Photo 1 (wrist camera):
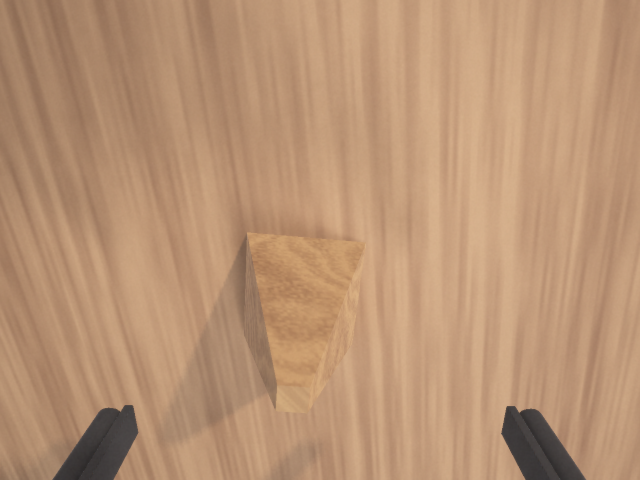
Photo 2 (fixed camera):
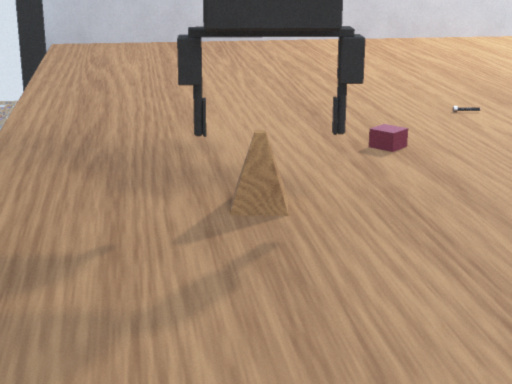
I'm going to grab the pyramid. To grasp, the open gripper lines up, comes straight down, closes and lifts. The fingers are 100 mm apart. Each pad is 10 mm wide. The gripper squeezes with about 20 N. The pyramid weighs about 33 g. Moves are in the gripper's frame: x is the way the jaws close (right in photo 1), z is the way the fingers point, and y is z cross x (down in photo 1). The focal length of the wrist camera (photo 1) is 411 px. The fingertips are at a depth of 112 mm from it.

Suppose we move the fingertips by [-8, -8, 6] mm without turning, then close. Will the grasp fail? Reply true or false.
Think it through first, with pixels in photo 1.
Open fingertips: [111, 379] and [470, 380]
Their height above the table: 56 mm
Way in: clear.
The fingers overlap it by 6 mm from their tips.
Width at the pads: 12 mm
Once gripped, the pads press on it about 15° from head-on.
Weight: about 33 g
Center of mass: [300, 314], 2 mm horizontally from the middle of where it's gripped
The pads can hold that.
Answer: false

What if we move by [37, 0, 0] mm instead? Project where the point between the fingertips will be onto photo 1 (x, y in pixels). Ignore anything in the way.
[454, 419]

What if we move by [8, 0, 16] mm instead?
[344, 380]
